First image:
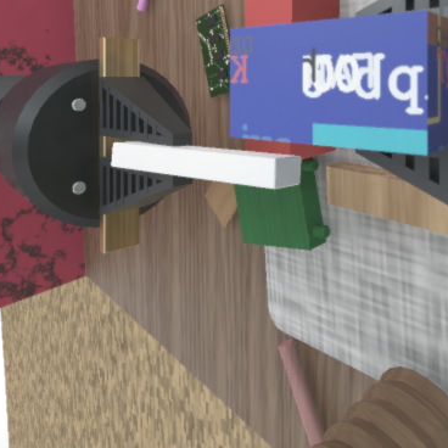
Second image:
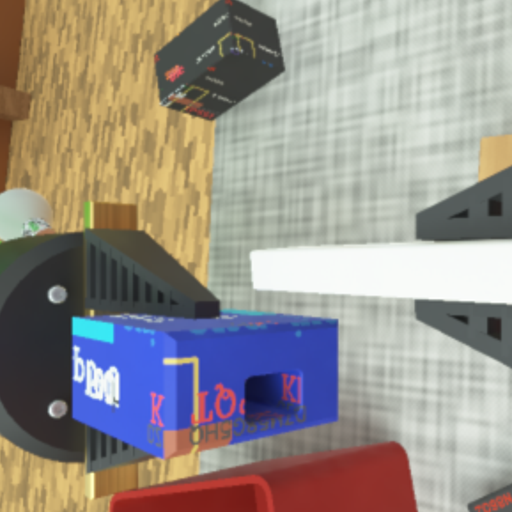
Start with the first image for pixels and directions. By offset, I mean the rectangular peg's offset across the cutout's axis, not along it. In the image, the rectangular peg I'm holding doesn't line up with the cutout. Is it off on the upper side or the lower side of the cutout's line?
lower
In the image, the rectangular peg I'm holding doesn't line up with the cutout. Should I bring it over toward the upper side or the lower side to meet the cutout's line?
upper
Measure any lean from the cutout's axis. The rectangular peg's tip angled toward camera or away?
away
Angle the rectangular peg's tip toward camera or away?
toward
